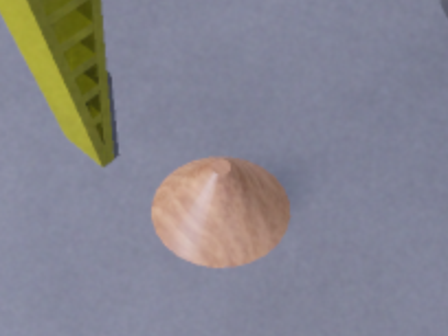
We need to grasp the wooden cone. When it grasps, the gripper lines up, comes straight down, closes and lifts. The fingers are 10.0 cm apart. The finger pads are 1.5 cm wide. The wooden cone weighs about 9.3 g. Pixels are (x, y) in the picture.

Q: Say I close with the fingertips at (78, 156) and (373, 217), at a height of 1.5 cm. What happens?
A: It slips out of the fingers as they lift.
